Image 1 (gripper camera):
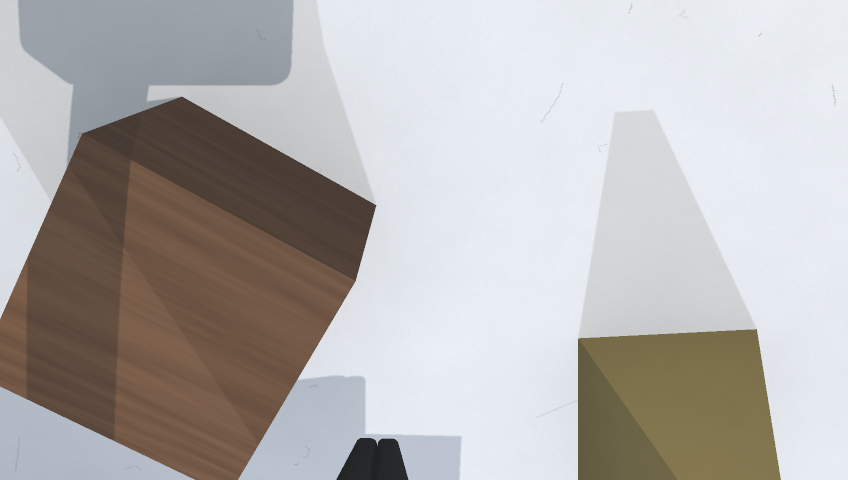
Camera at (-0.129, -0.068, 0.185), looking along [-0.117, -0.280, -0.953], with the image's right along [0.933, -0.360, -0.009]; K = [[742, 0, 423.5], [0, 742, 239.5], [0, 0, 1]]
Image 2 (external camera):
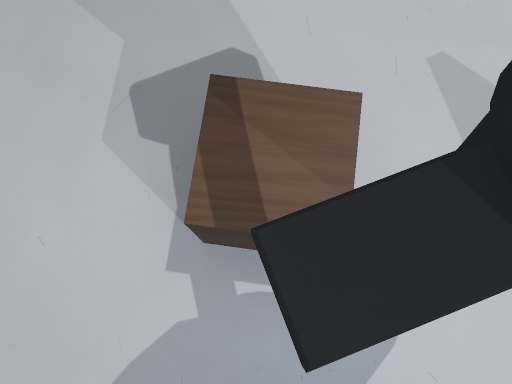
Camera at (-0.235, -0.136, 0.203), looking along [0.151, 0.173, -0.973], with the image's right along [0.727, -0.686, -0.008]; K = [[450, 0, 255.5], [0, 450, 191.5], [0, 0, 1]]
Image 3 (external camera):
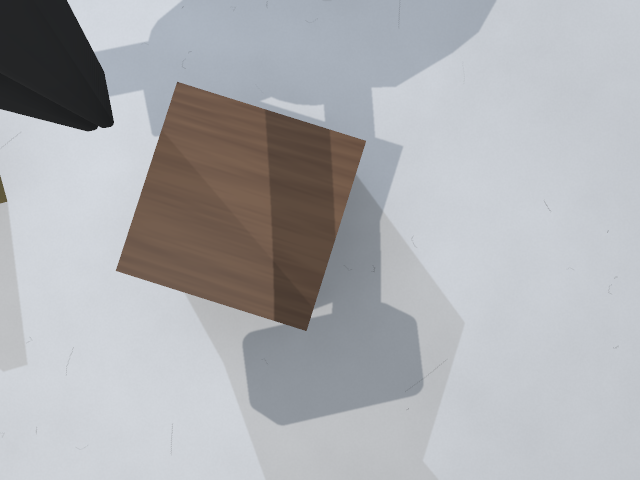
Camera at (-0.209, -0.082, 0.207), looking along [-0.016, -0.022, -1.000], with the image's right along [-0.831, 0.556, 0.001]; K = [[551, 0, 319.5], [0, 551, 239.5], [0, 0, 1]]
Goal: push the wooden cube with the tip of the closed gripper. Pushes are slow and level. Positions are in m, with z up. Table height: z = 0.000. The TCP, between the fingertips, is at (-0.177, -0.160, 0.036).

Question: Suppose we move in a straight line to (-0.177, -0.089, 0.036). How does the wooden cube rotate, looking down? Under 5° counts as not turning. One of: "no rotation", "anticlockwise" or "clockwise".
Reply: anticlockwise
